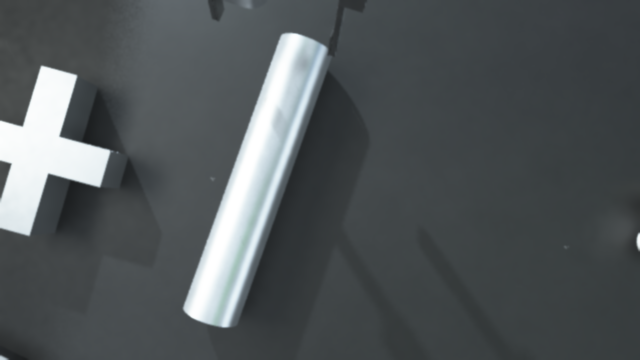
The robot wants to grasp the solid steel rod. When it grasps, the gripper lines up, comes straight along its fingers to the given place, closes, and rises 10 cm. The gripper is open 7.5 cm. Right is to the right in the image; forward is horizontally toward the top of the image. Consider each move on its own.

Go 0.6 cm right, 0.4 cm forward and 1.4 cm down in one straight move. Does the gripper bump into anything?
No.

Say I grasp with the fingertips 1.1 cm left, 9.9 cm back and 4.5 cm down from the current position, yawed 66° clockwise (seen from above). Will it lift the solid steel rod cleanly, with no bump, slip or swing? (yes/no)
no

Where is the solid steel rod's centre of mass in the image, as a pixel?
(259, 179)
